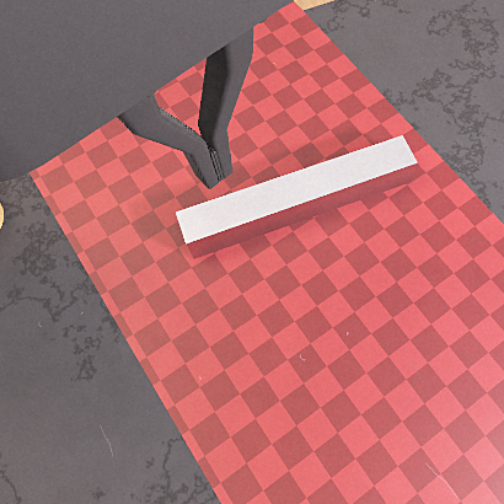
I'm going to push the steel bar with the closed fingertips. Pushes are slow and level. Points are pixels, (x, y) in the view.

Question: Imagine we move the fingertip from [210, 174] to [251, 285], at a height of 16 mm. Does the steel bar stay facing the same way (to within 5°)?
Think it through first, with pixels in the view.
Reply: In the view, it goes mostly down.
The center of mass is at [300, 196].
The push's line passes left of the center of mass.
Pushing down, left of the center of mass, turns it counterclockwise.
Answer: No
